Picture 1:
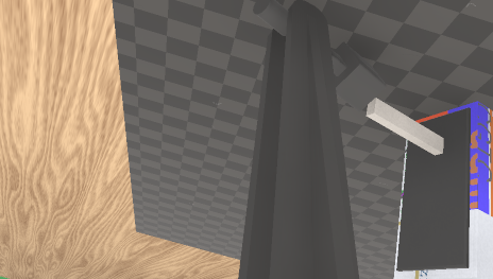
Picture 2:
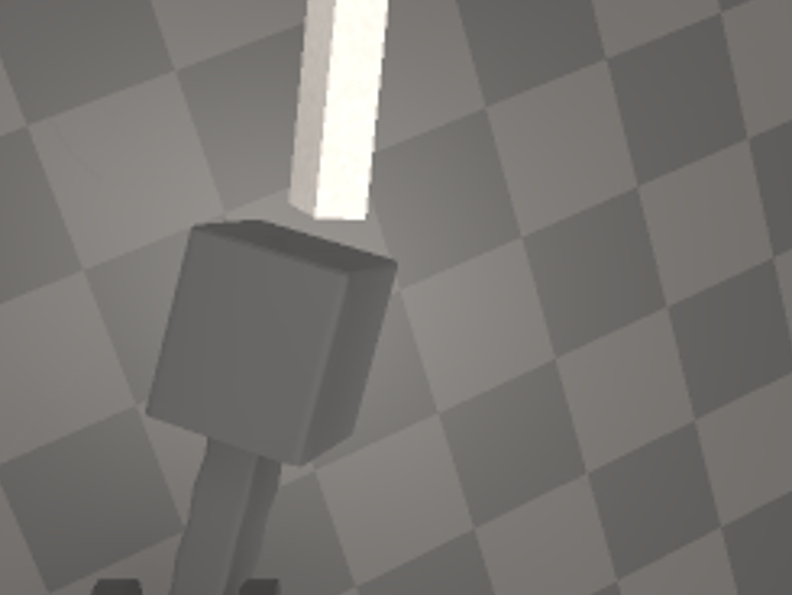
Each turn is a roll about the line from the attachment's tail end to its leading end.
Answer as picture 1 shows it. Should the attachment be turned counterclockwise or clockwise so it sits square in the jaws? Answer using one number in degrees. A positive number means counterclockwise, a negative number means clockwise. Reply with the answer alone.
-16
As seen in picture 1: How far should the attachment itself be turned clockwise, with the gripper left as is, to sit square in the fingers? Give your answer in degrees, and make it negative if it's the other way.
16
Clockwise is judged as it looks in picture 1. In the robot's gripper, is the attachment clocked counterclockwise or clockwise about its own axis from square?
counterclockwise
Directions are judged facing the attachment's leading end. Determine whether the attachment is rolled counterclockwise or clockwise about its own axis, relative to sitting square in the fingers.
clockwise
